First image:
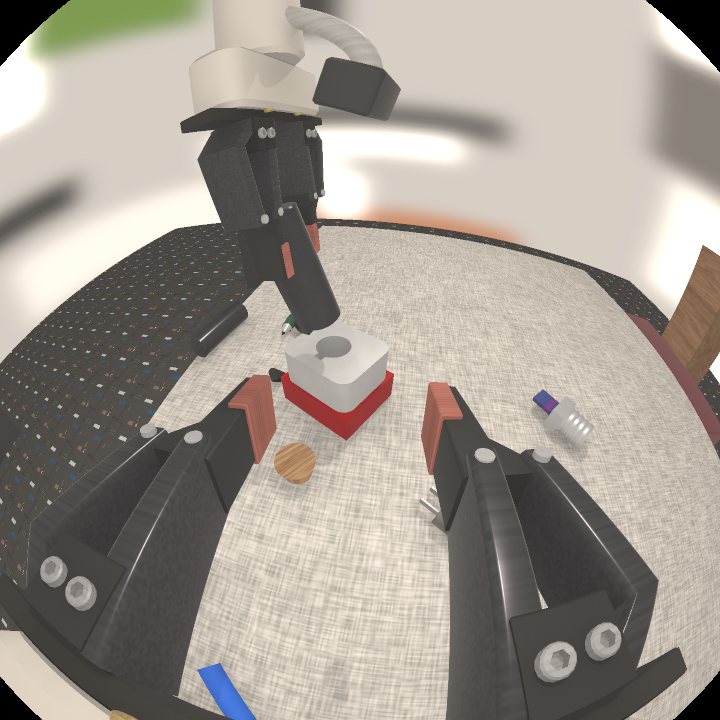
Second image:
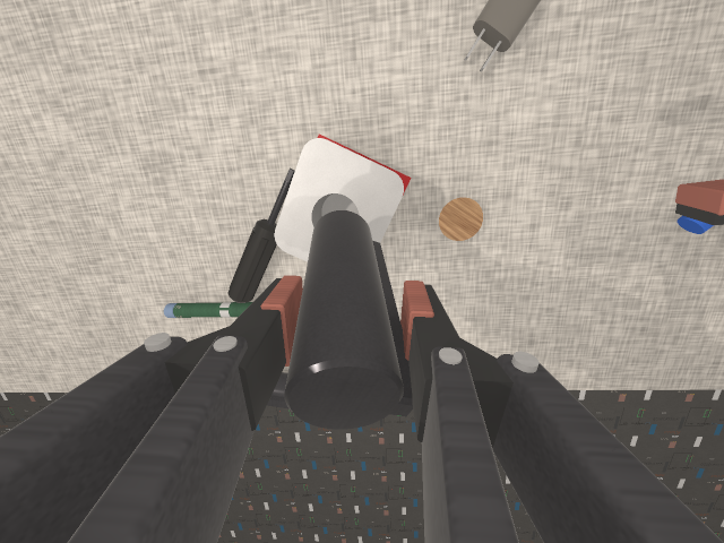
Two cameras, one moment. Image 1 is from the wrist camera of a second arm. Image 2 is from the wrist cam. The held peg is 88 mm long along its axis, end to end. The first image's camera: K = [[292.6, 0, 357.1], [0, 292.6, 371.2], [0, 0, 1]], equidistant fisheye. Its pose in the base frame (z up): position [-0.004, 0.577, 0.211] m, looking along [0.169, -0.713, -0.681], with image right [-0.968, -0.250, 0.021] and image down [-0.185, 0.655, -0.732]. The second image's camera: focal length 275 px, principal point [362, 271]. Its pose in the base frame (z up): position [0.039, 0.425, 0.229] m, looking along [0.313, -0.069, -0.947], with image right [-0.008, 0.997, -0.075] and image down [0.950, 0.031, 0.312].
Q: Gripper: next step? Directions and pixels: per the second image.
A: Swing the held peg's back end 8° left and 16° up in the image, pivoting on its tip. Roll it 2° clockwise, as seen from its back end. Move the held peg 8.6 mm left and 5.0 mm up in the image. Then slide it straight in.
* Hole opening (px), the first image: [333, 346]
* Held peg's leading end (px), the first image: [322, 318]
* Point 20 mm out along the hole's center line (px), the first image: [332, 326]
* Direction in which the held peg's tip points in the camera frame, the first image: [0.28, 0.65, 0.70]
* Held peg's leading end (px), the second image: [342, 236]
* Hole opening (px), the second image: [335, 218]
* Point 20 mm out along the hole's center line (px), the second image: [329, 223]
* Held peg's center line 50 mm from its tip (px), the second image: [343, 301]
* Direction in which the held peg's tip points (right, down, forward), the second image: [-0.07, -0.56, 0.82]
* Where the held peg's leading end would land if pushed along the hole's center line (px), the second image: [349, 226]
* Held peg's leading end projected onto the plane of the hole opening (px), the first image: [324, 351]
